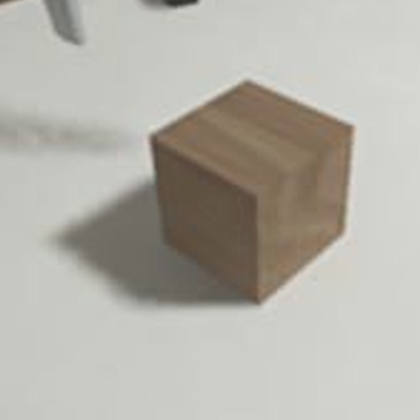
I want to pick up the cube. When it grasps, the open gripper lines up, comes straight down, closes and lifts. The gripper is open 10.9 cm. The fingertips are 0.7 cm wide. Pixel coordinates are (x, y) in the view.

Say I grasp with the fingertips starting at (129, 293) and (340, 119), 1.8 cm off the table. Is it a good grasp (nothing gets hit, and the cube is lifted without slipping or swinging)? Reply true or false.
true
